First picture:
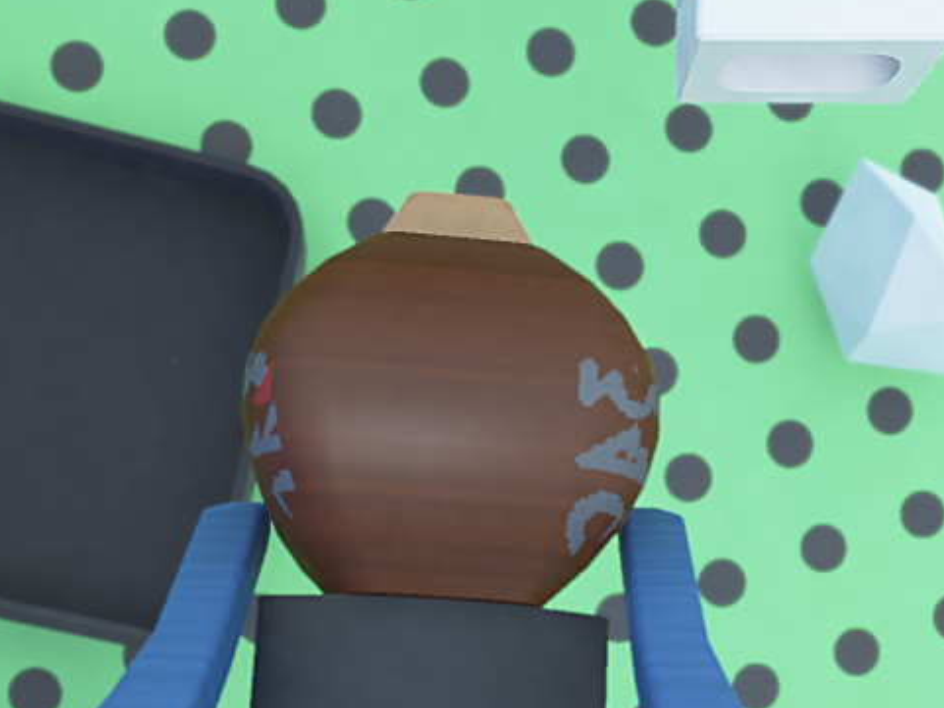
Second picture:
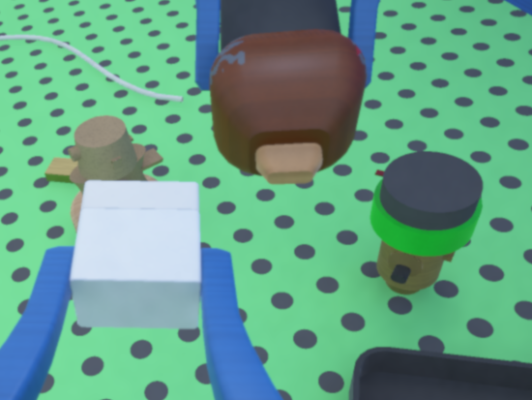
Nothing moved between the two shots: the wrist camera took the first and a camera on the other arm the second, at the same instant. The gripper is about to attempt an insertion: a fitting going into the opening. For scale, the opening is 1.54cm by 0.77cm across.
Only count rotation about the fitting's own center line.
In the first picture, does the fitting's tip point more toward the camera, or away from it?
Away
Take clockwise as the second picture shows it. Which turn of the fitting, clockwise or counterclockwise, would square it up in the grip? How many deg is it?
Clockwise, 7.3°
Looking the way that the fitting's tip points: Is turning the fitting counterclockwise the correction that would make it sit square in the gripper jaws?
Yes
